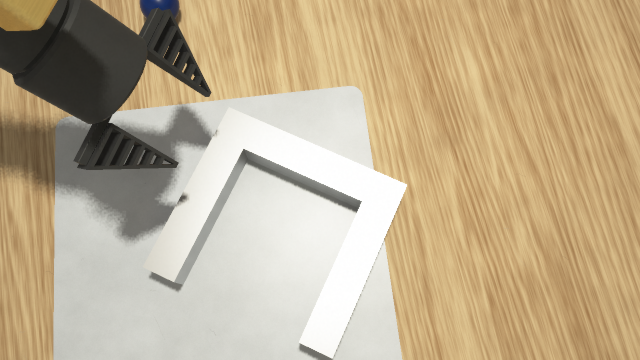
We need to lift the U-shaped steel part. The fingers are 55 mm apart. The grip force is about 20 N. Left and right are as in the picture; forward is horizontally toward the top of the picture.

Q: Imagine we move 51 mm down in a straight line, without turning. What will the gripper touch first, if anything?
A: Nothing
